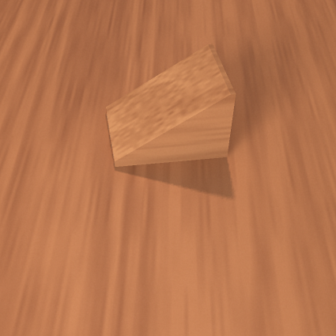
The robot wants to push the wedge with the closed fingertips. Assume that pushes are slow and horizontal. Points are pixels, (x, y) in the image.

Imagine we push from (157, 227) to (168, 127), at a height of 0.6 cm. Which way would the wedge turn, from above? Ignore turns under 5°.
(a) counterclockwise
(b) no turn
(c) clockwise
c
